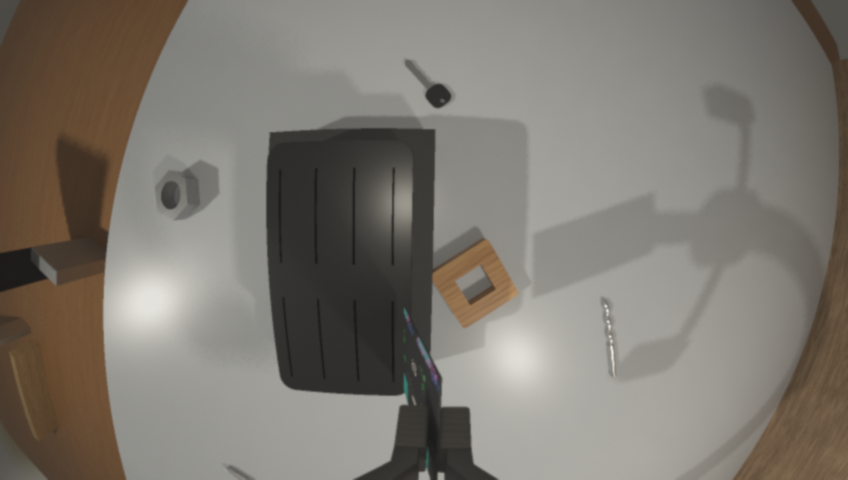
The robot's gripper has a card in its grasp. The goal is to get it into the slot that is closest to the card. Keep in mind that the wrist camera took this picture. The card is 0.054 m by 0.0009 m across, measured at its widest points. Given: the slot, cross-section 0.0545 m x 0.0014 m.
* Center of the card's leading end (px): [404, 351]
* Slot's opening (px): [392, 343]
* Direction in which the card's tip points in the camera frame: [-0.19, -0.07, 0.98]
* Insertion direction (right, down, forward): [-0.05, -0.11, 0.99]
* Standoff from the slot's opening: 8 mm
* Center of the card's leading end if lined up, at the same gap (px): [392, 349]
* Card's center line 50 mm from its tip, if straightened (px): [404, 399]
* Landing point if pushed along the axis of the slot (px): [404, 345]

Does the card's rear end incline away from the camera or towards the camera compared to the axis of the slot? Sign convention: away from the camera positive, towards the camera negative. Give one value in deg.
-3

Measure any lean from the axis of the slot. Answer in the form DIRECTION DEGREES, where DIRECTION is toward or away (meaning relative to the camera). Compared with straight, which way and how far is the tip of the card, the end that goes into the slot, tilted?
away 3

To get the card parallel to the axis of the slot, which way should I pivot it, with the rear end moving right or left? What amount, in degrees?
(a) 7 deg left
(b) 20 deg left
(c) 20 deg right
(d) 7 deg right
a

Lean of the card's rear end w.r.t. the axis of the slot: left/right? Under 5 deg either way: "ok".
Right
